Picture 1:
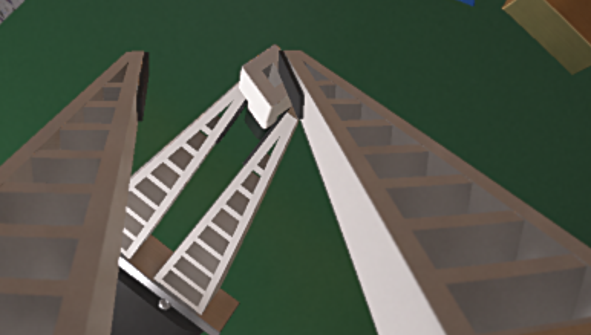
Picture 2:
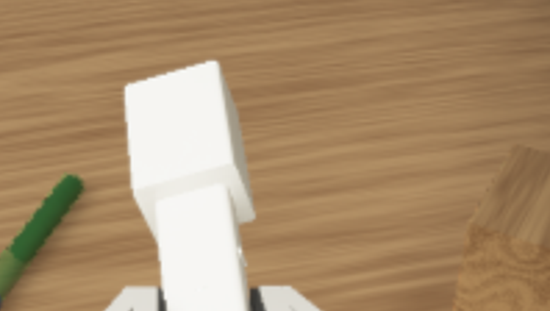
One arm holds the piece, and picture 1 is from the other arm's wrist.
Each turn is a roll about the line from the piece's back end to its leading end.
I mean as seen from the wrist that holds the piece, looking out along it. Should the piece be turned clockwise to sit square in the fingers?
yes
